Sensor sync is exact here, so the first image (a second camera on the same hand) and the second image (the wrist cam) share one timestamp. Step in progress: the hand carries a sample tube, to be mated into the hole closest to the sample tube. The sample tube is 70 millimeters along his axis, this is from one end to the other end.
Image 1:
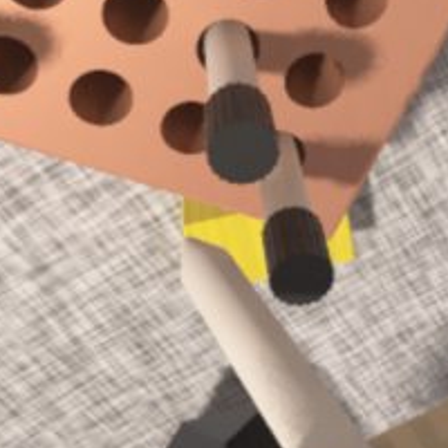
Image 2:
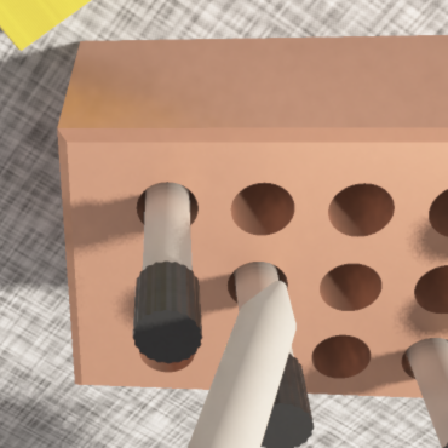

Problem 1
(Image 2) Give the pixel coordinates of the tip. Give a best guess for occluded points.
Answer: (279,285)
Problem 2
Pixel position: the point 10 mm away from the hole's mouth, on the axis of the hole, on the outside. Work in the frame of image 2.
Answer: (268,237)
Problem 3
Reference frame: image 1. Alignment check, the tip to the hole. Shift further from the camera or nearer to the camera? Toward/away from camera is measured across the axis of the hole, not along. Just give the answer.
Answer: nearer
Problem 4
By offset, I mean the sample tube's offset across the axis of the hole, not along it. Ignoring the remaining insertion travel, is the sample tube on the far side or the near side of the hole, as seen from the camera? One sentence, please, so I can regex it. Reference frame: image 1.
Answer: It is on the far side.
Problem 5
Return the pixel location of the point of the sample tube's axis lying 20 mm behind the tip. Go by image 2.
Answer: (247,379)
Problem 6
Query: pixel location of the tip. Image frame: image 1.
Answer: (188,241)
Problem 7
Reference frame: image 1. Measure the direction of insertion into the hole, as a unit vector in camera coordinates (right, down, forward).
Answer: [-0.13, -0.43, 0.89]
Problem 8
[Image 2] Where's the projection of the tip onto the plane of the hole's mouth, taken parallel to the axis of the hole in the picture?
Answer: (260,189)
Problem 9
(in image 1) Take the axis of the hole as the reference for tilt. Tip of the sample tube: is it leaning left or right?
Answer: Left.
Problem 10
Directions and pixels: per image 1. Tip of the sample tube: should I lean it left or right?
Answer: Right.
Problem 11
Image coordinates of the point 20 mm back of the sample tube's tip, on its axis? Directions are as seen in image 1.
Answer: (238,316)
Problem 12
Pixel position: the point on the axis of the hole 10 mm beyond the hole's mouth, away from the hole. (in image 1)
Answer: (192,154)
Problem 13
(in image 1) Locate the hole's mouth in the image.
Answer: (191,128)
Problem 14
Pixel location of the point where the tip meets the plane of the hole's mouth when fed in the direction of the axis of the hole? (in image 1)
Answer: (186,147)
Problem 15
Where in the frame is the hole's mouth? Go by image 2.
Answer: (262,209)
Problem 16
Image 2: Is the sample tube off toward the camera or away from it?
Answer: toward
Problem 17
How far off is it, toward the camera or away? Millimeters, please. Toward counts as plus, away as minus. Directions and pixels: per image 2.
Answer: +4.7 mm
